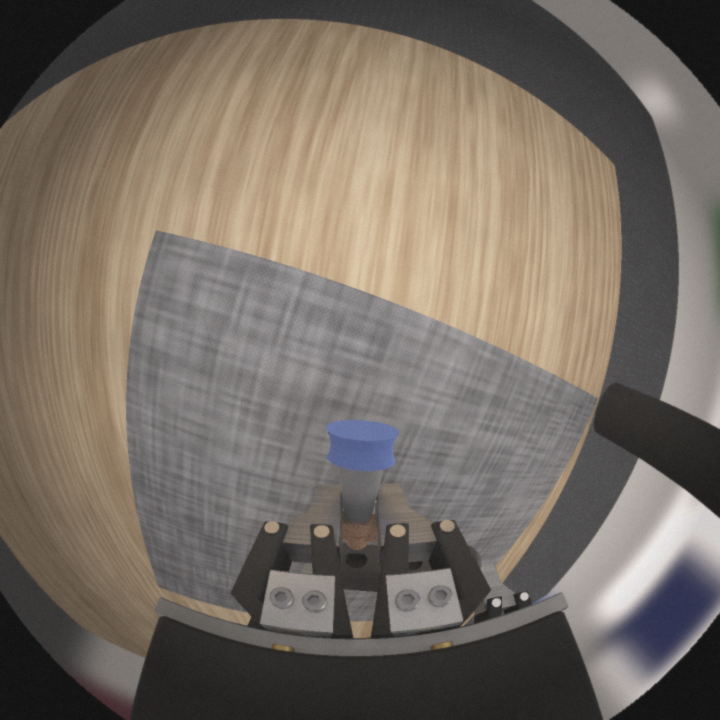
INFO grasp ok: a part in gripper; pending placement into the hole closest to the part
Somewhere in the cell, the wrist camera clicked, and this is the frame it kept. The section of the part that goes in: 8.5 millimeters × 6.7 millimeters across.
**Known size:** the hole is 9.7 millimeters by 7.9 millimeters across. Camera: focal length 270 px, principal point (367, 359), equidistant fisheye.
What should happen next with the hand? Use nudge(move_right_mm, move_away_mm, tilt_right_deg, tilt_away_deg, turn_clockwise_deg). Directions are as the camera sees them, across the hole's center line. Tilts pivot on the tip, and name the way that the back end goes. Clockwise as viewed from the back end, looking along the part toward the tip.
nudge(0.1, 0.0, 0, 0, 0)
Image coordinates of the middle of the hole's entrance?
(356, 558)
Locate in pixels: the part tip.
(356, 542)
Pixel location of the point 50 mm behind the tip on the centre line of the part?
(361, 451)
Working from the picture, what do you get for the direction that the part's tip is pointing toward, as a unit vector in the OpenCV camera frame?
[-0.05, 0.95, 0.29]
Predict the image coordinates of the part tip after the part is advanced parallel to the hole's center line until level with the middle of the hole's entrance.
(355, 558)
